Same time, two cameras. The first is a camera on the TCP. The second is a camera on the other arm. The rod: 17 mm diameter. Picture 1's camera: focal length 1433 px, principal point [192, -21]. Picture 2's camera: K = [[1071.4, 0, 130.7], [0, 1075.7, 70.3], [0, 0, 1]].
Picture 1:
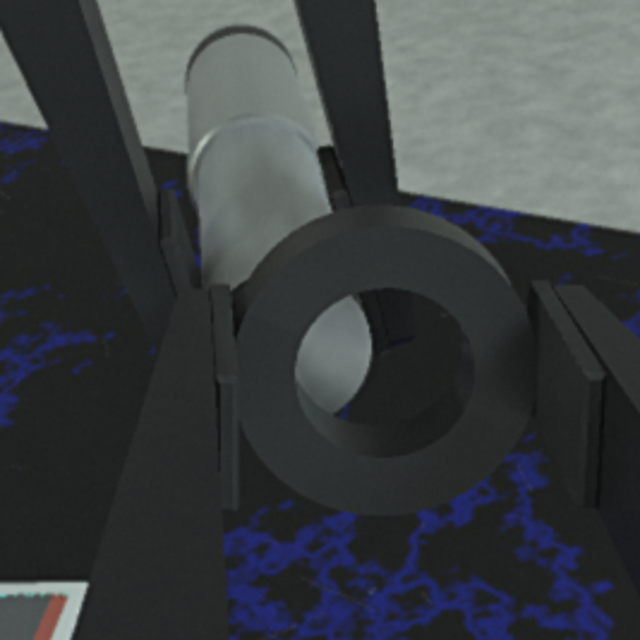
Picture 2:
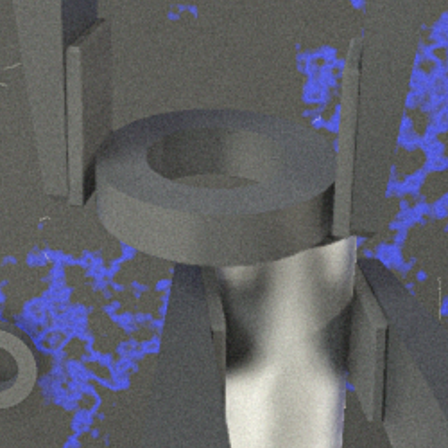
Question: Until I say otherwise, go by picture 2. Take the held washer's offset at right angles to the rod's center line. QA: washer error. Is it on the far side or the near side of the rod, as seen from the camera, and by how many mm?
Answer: Far side, 0.9 mm
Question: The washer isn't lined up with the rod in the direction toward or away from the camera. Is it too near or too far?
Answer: Too far
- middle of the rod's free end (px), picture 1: [287, 348]
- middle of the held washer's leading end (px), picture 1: [375, 344]
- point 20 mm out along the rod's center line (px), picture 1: [304, 443]
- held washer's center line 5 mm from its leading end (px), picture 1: [382, 366]
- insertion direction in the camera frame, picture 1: [-0.01, -0.16, 0.99]
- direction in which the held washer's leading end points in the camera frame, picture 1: [-0.01, -0.16, 0.99]
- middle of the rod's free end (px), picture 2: [288, 213]
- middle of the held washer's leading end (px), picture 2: [215, 205]
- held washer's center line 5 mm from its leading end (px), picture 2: [216, 168]
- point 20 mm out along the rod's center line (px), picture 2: [295, 60]
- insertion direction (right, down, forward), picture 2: [0.01, 0.93, 0.36]
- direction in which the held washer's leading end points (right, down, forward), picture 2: [0.01, 0.93, 0.36]
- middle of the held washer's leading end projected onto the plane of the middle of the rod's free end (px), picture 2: [215, 206]
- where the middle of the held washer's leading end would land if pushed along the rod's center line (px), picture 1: [375, 344]
